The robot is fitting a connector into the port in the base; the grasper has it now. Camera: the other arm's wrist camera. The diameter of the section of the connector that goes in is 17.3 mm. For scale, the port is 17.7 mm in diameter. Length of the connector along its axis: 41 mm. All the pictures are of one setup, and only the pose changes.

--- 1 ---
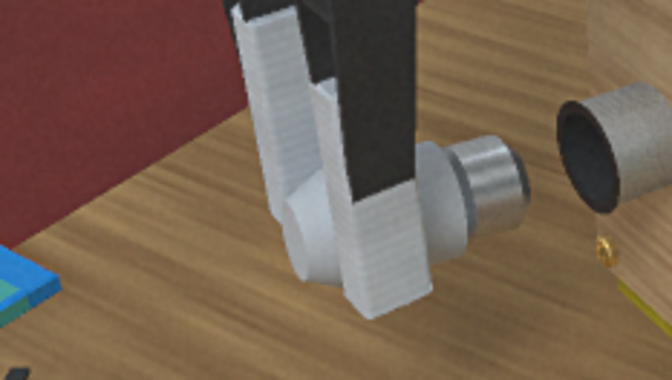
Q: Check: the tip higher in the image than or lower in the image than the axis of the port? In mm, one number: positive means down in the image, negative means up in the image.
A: -1
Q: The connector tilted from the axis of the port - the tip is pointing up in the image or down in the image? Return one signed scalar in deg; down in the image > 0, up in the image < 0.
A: 4.0
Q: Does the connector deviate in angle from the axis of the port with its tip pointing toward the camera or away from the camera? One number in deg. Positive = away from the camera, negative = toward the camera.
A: -1.3
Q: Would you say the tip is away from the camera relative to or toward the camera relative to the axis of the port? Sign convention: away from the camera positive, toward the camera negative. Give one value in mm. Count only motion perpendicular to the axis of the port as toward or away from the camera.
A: -5
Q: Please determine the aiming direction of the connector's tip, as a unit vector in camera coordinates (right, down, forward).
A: [0.88, -0.20, 0.44]

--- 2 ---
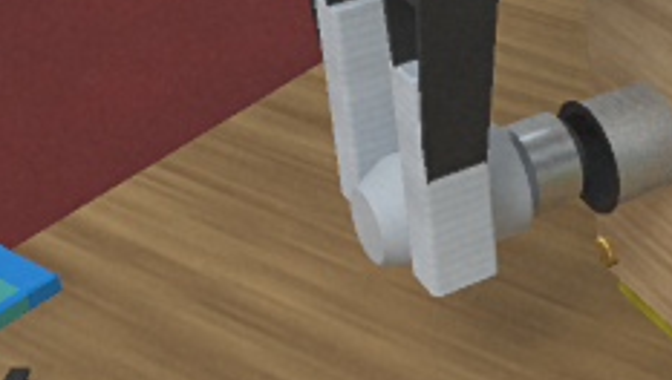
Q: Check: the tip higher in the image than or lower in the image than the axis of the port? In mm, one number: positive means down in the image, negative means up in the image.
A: -2
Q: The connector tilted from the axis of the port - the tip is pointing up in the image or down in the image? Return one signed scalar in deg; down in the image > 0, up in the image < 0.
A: 0.1
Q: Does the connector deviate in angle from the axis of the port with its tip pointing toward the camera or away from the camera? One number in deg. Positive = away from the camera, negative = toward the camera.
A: 0.1
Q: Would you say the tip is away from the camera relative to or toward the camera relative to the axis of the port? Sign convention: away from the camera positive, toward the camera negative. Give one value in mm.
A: -1
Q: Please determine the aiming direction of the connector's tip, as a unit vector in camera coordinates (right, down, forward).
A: [0.85, -0.26, 0.47]

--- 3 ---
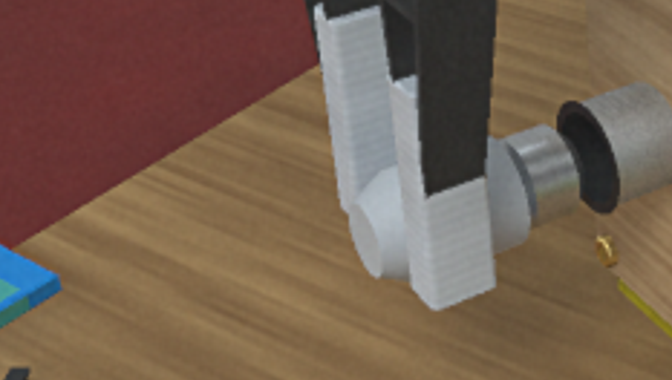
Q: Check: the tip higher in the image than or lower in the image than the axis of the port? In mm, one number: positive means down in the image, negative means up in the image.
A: 0
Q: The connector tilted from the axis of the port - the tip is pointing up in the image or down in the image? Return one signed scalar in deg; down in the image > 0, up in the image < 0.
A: 0.0
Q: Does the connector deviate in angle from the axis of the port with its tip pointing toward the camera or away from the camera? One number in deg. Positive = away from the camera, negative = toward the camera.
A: 0.0
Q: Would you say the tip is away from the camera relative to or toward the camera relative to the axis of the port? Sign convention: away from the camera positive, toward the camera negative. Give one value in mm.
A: 0
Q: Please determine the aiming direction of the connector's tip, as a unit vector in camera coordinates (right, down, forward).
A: [0.85, -0.26, 0.46]

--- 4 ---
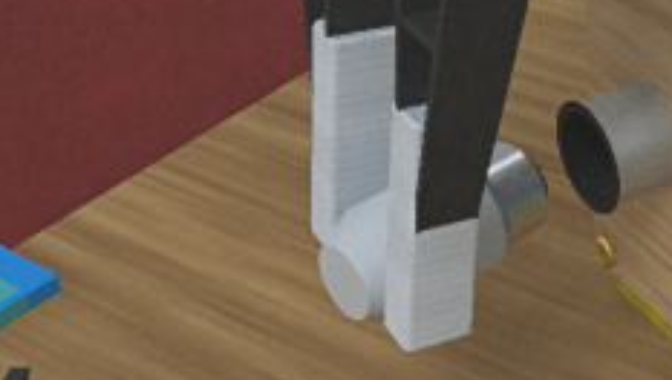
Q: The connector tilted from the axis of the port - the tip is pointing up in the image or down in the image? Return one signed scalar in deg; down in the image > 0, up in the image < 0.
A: -7.6
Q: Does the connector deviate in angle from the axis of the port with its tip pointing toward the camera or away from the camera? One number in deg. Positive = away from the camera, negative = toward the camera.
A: 9.9
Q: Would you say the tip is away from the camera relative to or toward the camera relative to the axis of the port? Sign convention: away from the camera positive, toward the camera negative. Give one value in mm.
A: 0
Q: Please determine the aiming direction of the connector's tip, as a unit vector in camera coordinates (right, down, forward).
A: [0.71, -0.34, 0.62]

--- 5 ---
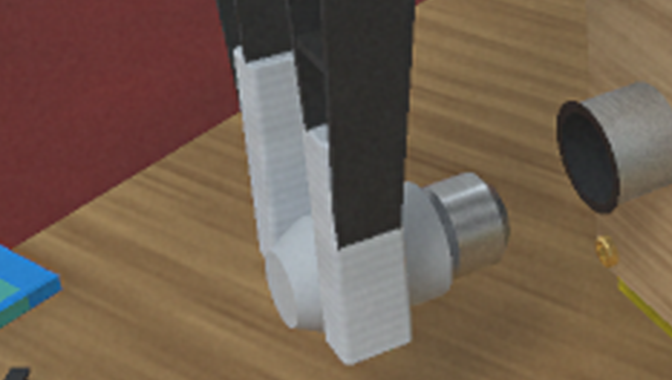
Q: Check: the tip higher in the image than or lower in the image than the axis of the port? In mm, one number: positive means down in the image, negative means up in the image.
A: 4
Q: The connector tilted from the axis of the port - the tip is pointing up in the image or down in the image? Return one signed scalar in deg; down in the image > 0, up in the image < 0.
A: 1.0
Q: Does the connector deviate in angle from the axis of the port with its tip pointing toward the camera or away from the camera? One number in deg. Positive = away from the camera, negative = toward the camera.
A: 2.0
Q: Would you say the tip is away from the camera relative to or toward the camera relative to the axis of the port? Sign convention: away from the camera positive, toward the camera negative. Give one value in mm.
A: 3
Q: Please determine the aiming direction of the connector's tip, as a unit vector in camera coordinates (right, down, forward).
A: [0.84, -0.24, 0.49]
